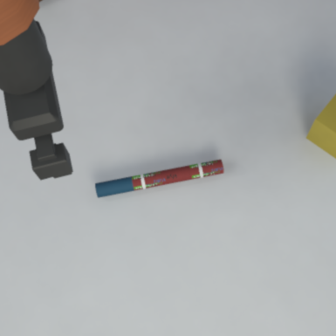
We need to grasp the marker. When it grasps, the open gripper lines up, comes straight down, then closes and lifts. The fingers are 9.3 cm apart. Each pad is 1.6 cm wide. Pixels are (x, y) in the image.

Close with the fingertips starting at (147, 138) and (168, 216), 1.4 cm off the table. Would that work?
No.
